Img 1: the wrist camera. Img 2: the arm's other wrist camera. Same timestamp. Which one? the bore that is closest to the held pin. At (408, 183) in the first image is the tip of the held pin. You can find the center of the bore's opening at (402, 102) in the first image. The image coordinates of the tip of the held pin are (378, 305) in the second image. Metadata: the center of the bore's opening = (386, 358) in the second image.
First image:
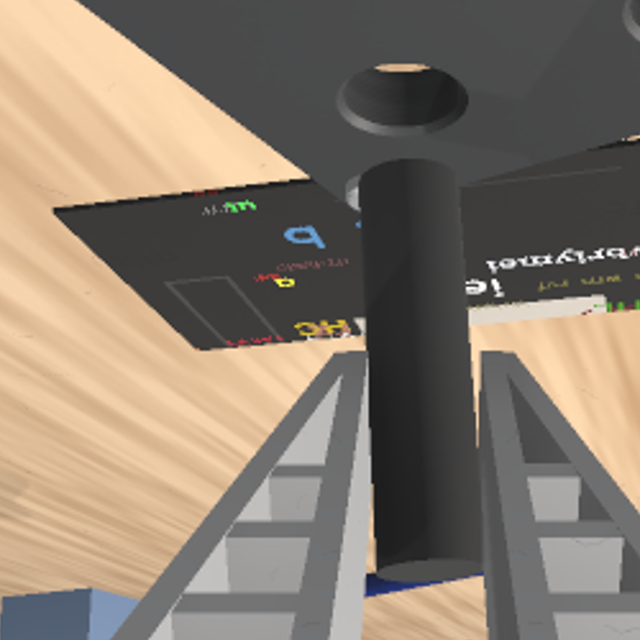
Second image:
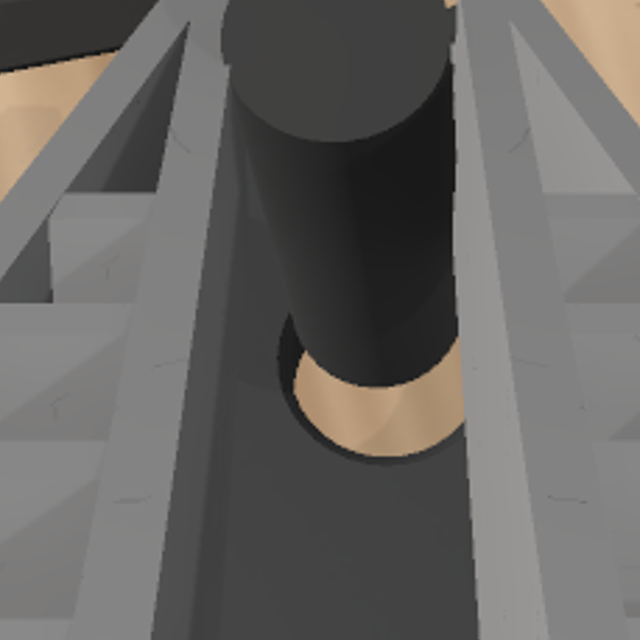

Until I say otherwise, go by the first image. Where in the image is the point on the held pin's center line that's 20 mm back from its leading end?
(419, 362)

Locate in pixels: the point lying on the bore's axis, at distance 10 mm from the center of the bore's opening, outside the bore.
(403, 186)

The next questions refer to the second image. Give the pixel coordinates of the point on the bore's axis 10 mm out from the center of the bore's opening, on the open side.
(385, 312)

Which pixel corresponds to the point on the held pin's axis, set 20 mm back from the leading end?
(360, 193)

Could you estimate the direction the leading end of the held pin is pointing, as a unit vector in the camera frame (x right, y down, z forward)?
[0.05, 0.38, 0.92]

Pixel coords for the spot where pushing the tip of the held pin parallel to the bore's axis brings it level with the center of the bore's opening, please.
(379, 349)

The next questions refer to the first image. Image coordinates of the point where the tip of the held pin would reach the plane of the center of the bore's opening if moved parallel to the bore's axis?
(406, 105)

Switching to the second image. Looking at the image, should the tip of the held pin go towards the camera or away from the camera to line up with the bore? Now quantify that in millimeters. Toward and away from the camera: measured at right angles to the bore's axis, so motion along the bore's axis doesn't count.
0.6 mm towards

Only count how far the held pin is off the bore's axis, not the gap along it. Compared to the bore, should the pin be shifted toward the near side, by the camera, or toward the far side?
Toward the near side, 0.6 mm.

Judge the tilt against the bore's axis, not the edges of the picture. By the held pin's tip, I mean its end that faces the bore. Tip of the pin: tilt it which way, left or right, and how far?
2° to the left
